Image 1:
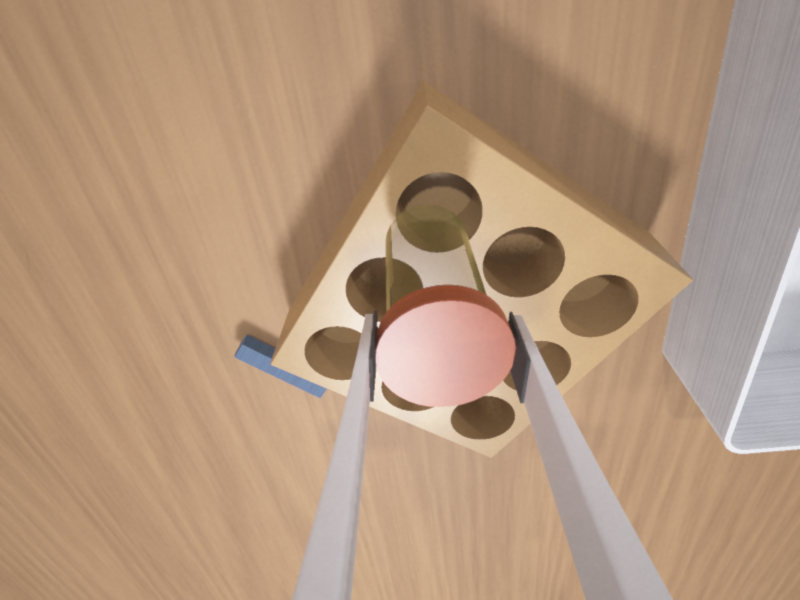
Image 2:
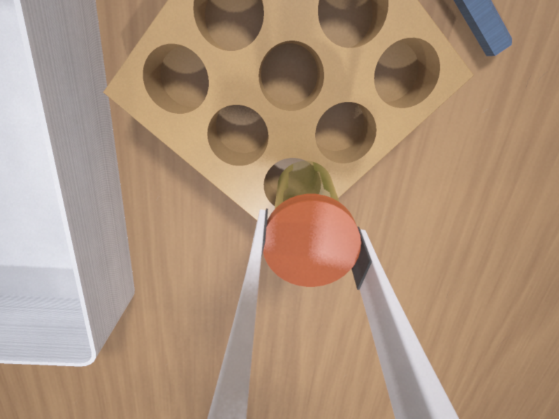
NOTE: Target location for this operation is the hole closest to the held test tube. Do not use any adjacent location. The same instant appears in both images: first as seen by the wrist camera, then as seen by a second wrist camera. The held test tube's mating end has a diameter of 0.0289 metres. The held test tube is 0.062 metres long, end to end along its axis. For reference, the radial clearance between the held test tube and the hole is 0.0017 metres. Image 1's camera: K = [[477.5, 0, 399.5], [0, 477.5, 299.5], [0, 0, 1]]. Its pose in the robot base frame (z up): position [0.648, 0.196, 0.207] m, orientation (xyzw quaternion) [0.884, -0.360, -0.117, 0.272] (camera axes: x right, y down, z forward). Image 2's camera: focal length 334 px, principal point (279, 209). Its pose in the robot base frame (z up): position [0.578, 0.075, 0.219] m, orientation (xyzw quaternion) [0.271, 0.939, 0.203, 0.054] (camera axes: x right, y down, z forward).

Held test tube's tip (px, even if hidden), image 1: (425, 241)
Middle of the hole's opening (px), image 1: (439, 214)
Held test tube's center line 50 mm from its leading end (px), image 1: (440, 328)
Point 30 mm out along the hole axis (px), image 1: (444, 253)
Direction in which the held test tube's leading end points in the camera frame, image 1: [-0.03, -0.57, 0.82]
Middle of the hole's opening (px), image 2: (292, 185)
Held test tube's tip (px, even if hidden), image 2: (304, 187)
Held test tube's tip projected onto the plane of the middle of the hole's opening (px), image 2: (303, 179)
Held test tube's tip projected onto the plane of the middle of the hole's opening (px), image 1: (424, 226)

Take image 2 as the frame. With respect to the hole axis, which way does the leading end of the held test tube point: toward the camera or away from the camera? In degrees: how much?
Away, 1.1°

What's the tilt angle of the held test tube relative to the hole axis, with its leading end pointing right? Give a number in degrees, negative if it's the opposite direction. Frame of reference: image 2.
+2.3

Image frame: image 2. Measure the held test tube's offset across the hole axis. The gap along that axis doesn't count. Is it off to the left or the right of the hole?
right

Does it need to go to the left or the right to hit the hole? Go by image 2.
left

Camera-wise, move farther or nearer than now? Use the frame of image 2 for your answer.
Farther

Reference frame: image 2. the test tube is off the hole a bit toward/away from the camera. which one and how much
toward, 2.5 mm
